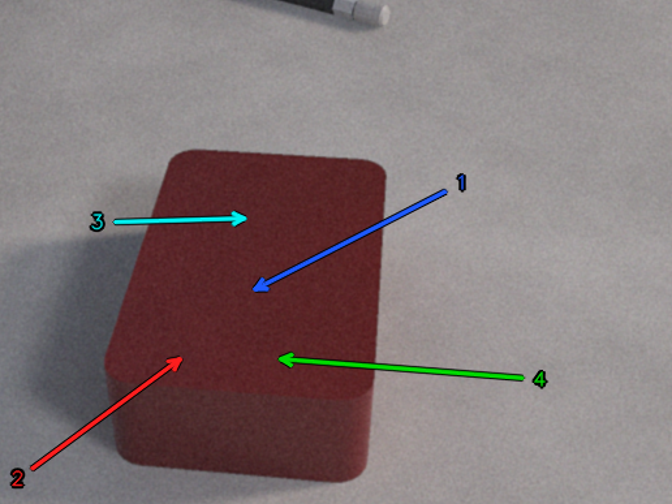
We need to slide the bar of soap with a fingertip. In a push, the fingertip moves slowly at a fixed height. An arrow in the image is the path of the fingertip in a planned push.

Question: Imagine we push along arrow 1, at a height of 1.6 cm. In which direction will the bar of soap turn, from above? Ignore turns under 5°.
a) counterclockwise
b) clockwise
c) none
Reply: a
